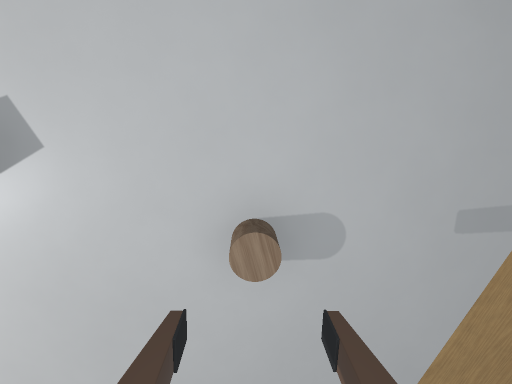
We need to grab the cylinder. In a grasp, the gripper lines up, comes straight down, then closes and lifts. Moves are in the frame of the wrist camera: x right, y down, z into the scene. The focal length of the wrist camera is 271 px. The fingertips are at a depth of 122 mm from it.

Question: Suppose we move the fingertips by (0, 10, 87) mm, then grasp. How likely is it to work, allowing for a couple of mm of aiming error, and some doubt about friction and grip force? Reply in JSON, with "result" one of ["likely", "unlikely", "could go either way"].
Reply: {"result": "unlikely"}

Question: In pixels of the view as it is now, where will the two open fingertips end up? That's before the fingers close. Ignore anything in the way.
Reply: (215, 281) and (294, 282)

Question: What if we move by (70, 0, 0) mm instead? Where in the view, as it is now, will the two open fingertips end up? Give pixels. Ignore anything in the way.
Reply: (344, 323) and (477, 324)

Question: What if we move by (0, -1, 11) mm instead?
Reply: (192, 310) and (316, 310)

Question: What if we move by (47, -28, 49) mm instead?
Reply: (281, 241) and (376, 243)

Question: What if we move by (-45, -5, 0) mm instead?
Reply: (86, 313) and (223, 314)
